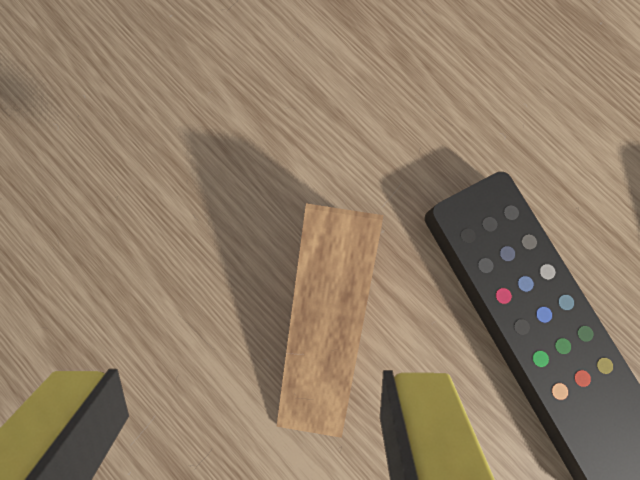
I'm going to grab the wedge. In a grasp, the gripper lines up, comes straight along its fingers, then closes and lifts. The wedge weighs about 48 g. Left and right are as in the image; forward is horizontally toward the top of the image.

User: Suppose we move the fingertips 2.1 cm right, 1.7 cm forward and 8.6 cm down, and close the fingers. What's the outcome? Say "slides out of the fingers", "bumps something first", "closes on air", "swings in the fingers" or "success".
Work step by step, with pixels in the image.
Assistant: Open fingertips: (272, 304) and (400, 305)
Their height above the table: 2.4 cm
Way in: clear.
The fingers overlap it by 0.7 cm from their tips.
Width at the pads: 3.3 cm
Once gripped, the pads press on it about 5° from head-on.
Weight: about 48 g
Center of mass: (330, 296)
The pads can hold that.
Answer: success

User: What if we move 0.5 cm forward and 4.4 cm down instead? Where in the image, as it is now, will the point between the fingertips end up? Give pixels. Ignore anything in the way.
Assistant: (276, 343)

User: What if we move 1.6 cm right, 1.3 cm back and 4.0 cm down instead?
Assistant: (324, 403)

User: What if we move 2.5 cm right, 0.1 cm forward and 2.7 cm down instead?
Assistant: (355, 367)

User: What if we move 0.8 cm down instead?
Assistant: (258, 384)

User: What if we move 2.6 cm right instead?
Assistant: (371, 392)

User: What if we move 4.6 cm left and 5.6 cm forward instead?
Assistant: (70, 152)
